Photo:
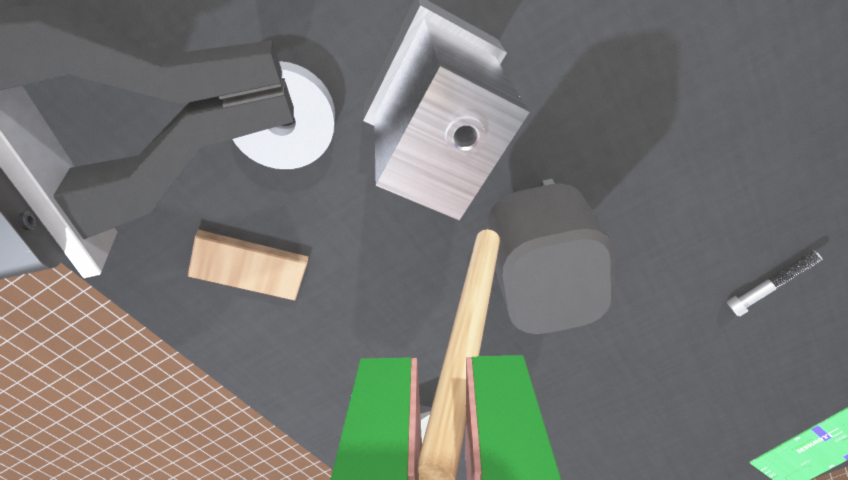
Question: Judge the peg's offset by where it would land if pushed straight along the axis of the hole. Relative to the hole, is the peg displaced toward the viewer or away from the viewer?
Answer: Away from the viewer
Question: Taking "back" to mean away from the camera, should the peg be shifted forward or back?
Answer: forward
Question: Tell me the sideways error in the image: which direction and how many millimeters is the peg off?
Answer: Left, 2.5 mm
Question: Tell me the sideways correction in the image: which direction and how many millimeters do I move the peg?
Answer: Right, 2.5 mm
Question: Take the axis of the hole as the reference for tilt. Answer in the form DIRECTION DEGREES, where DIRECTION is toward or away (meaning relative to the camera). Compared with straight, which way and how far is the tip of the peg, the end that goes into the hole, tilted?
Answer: away 11
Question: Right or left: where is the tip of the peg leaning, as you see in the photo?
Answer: right
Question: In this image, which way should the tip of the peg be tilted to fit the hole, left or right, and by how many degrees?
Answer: Left, 14 degrees
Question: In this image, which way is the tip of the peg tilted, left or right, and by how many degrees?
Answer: Right, 14 degrees
